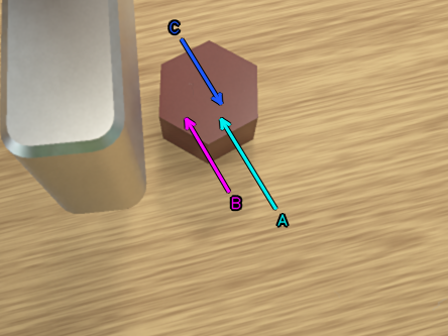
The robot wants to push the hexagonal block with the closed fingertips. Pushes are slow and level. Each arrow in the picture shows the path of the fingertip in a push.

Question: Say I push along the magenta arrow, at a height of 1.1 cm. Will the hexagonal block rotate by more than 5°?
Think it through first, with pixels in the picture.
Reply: The push goes from (228, 191) to (186, 119).
In the picture, it goes mostly up.
The center of mass is at (208, 103).
The push's line passes left of the center of mass.
Pushing up, left of the center of mass, turns it clockwise.
Answer: Yes
